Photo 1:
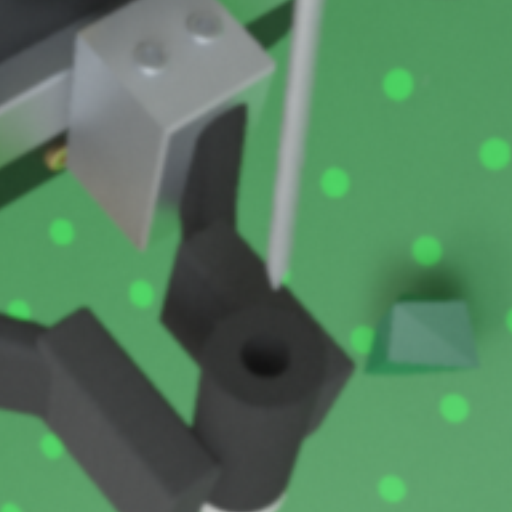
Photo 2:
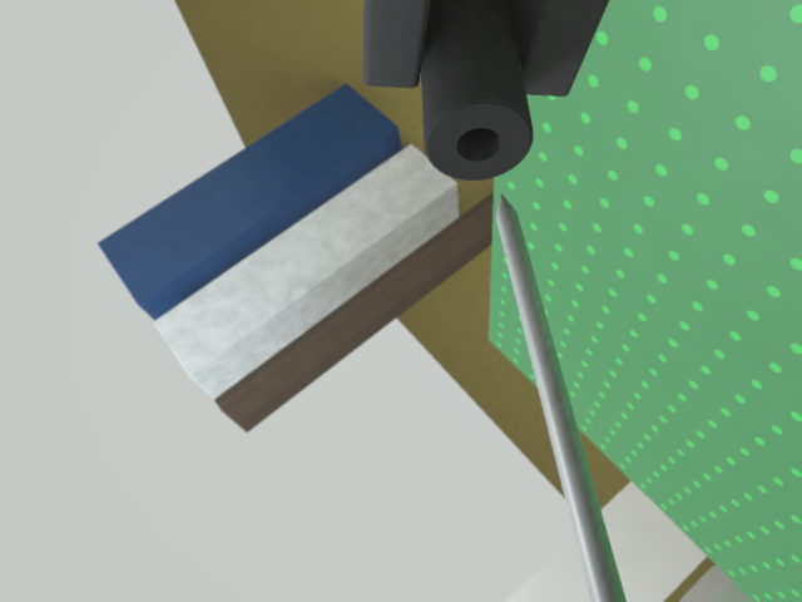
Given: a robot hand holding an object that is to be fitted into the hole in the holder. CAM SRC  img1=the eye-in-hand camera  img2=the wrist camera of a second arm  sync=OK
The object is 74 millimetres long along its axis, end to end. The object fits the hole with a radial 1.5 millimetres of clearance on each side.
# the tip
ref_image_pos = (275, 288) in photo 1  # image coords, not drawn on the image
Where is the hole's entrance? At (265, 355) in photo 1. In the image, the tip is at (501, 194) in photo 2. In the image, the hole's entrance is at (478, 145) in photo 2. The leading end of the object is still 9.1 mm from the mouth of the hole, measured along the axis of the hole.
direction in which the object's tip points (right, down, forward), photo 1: [-0.06, 0.56, 0.82]
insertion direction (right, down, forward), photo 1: [-0.10, 0.45, 0.89]

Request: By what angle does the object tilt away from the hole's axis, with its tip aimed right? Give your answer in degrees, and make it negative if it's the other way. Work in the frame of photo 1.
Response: +4

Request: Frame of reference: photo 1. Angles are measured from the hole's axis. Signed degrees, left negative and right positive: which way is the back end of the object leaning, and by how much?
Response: -4°

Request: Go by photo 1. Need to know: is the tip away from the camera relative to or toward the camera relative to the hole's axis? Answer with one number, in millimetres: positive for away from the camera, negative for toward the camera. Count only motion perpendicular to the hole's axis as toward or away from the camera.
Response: +2.1

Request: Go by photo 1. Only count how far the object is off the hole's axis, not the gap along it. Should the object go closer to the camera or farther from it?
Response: Closer
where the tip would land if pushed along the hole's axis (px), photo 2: (493, 134)
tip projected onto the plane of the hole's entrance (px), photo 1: (264, 337)
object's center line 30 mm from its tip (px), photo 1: (306, 30)
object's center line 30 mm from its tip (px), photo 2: (572, 465)

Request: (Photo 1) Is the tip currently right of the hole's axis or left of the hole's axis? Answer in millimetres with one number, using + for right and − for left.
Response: -0.6
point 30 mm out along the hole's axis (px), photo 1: (311, 169)

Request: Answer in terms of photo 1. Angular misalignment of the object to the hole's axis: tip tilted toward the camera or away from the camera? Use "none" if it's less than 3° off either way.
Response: toward

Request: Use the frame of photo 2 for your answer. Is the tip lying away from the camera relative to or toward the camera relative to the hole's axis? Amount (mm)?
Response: toward, 1.3 mm

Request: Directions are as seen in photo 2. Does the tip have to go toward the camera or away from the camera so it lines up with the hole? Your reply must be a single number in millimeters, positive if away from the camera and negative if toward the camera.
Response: +1.3
